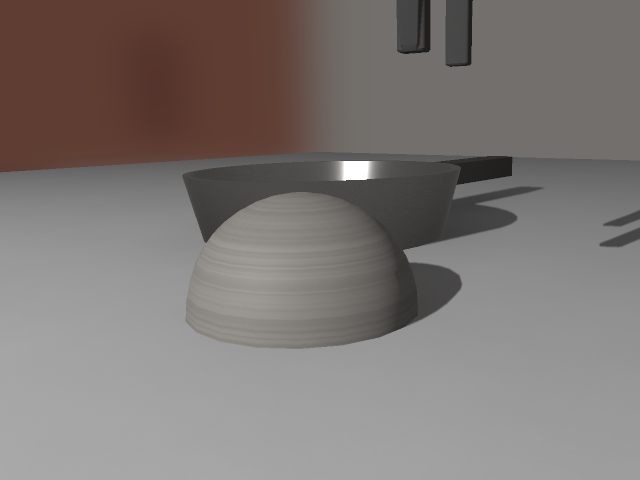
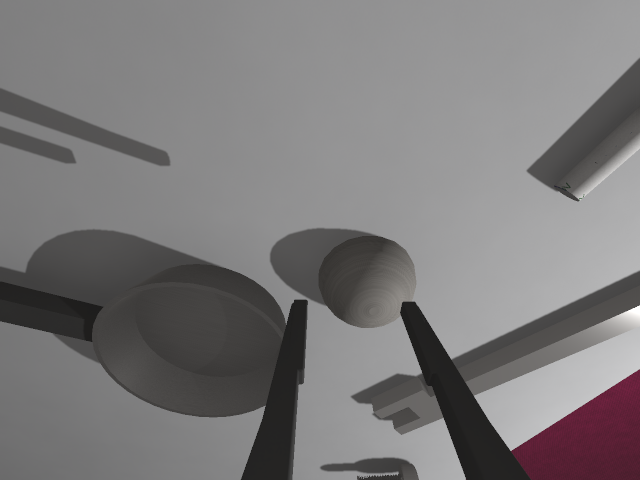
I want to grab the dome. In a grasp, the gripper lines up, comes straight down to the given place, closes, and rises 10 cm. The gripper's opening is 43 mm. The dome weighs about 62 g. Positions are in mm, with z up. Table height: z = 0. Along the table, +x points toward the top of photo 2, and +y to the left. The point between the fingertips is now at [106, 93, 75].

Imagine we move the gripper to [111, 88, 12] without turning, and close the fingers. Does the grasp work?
No.

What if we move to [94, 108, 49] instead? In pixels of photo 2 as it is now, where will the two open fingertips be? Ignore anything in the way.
[283, 291] and [359, 292]
